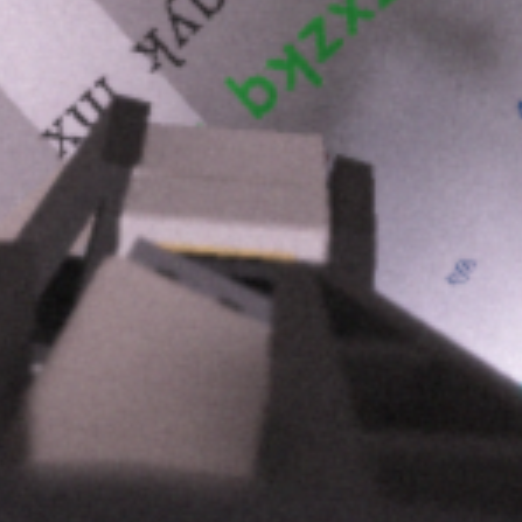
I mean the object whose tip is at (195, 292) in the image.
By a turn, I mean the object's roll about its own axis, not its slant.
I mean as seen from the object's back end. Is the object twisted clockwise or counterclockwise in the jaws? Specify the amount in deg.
21 degrees clockwise
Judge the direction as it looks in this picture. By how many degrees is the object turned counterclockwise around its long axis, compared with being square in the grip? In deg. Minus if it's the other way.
-21
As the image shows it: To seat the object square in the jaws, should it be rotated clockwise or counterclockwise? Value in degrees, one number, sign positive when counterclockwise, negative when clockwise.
21
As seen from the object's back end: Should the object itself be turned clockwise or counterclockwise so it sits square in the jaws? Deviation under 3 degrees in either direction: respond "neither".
counterclockwise
